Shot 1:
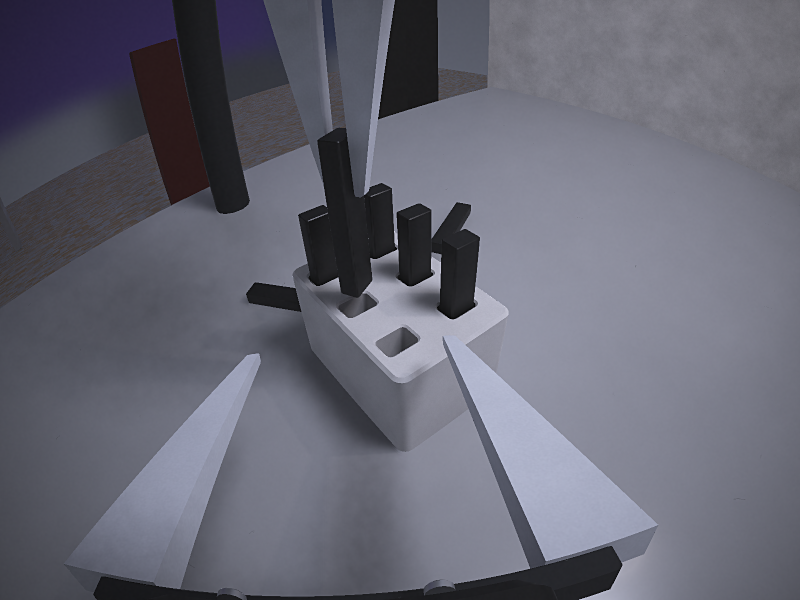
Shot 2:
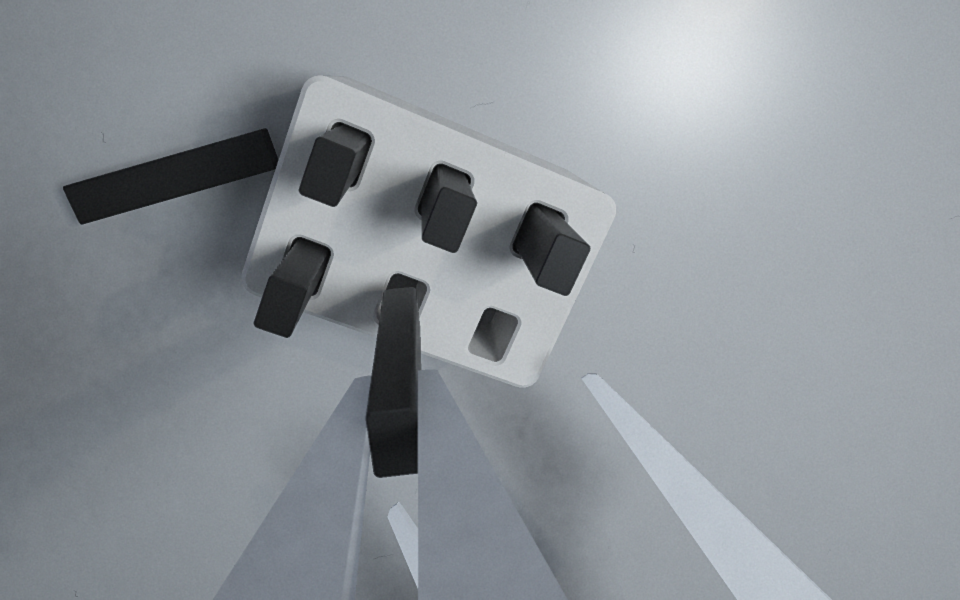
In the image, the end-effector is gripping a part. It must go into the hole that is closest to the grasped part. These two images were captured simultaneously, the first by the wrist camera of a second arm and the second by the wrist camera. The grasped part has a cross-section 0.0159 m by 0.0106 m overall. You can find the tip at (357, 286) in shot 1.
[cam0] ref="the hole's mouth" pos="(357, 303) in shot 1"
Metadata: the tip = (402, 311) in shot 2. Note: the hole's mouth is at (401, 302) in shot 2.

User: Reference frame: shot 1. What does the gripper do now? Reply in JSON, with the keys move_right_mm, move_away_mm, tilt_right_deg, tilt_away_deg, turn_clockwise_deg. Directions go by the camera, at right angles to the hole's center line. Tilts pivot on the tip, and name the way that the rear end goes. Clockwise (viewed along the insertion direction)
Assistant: {"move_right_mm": -1.0, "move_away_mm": -0.4, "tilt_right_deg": 0, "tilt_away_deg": 1, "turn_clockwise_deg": 27}

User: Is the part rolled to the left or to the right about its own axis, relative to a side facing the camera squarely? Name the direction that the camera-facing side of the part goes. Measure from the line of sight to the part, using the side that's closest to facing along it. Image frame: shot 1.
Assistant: left

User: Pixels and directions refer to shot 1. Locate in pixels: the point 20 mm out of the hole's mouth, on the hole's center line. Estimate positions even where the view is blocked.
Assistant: (353, 273)

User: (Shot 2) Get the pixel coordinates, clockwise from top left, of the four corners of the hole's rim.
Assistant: (392, 271), (429, 285), (410, 333), (373, 320)

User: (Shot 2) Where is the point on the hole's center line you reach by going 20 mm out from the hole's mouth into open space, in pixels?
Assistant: (399, 323)

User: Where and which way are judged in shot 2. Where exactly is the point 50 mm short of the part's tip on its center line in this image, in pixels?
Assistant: (398, 380)

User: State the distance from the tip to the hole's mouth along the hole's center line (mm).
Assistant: 11.3 mm

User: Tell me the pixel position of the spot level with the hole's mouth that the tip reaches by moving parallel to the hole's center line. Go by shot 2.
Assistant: (402, 300)

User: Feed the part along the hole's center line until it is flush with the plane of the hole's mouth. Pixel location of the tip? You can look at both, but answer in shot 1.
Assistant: (359, 303)
